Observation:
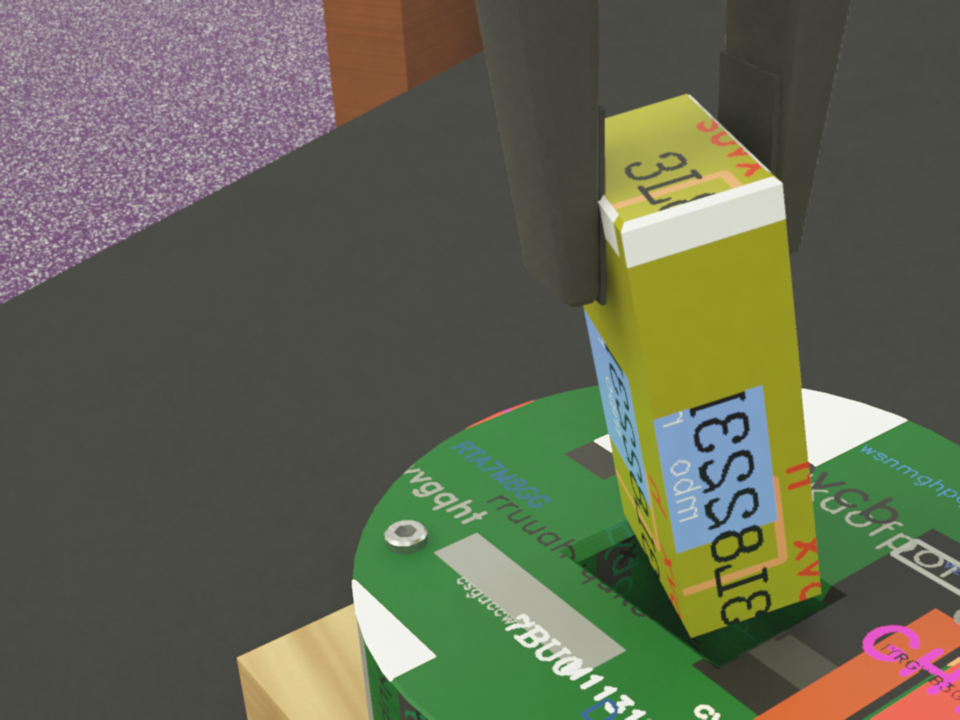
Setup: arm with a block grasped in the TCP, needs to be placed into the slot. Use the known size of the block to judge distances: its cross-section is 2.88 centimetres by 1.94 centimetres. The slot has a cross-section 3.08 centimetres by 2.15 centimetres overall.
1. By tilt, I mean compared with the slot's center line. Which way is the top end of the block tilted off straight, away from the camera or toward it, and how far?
Toward the camera, 7 degrees
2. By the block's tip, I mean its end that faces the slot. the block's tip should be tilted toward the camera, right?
yes
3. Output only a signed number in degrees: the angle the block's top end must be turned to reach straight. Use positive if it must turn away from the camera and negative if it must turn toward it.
7
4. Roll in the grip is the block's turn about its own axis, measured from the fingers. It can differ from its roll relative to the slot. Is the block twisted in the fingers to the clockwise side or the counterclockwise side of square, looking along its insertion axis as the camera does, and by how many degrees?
the clockwise side, 9 degrees
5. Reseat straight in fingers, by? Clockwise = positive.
-9°
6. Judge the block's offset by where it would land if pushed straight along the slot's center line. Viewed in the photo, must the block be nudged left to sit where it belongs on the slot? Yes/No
Yes
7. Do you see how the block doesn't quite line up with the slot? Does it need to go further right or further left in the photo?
It needs to go further left.
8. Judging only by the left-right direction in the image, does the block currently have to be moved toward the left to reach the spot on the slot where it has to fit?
Yes
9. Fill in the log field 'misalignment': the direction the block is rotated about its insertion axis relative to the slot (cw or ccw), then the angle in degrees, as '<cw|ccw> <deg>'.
cw 22
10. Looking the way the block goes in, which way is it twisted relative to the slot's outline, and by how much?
Clockwise, 22°
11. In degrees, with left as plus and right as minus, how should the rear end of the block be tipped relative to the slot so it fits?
-8°
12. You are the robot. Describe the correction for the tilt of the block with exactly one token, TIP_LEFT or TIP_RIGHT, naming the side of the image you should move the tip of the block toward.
TIP_LEFT
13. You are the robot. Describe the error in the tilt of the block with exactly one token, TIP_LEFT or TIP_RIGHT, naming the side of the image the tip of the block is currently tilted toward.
TIP_RIGHT
